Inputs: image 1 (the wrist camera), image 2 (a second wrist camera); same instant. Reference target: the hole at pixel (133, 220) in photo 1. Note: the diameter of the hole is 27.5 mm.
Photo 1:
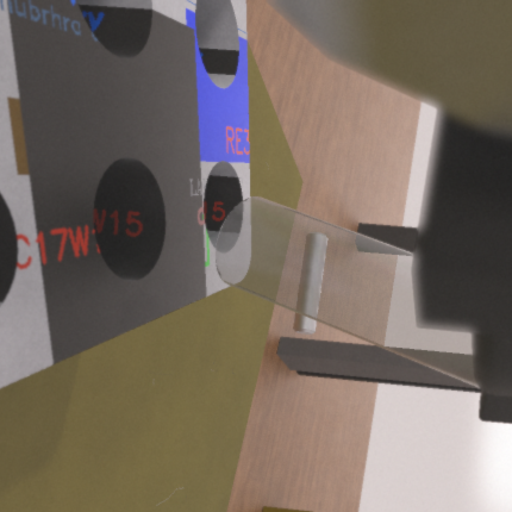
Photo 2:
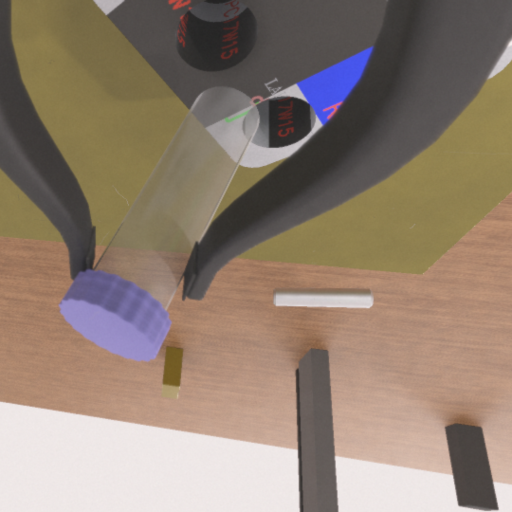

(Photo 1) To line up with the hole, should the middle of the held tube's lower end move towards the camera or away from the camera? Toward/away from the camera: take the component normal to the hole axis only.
Towards
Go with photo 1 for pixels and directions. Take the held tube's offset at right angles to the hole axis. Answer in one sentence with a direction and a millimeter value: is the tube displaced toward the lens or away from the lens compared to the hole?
It is displaced 18.0 mm away from the lens.
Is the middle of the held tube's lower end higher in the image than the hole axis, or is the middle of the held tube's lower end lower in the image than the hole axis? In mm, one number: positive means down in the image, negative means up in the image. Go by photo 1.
2.5
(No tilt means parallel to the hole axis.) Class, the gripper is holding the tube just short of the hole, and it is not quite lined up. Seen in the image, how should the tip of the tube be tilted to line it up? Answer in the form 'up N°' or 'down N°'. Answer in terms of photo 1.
down 15°
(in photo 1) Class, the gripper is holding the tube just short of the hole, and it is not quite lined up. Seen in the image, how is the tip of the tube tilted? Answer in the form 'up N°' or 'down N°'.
up 15°
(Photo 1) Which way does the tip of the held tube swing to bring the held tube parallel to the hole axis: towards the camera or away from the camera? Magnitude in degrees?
Towards, 11 deg
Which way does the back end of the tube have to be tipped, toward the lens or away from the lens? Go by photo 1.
Away from the lens
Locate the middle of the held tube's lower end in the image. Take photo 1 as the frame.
(243, 240)
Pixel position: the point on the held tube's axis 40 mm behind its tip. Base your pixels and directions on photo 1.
(382, 294)
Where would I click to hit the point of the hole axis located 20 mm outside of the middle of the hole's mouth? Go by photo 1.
(218, 227)
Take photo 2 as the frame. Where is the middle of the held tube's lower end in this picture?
(226, 114)
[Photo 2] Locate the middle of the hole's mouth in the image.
(215, 37)
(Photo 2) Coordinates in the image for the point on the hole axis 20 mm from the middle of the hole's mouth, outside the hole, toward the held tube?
(212, 77)
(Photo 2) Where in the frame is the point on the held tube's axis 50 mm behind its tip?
(169, 217)
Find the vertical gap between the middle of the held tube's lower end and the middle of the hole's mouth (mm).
18.3 mm
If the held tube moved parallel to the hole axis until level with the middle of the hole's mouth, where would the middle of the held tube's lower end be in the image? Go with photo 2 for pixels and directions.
(228, 79)
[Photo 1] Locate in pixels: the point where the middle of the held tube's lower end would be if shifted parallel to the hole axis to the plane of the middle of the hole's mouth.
(174, 234)
